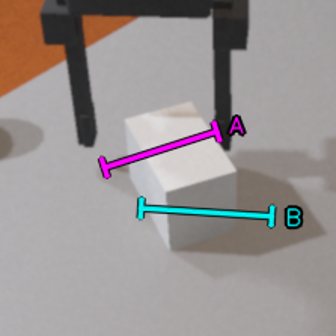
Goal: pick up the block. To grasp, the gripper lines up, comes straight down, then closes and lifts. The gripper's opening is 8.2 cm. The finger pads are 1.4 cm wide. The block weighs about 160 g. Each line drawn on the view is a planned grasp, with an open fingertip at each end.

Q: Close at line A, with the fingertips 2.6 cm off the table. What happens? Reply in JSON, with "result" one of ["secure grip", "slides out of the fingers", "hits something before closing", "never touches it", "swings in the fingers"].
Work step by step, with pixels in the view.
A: Open fingertips: [104, 167] and [216, 131]
Way in: clear.
The fingers overlap it by 2.5 cm from their tips.
Width at the pads: 4.6 cm
Once gripped, the pads press on it head-on.
Weight: about 160 g
Center of mass: [180, 174], 2.9 cm horizontally from the middle of where it's gripped
The pads can hold that.
Answer: {"result": "secure grip"}
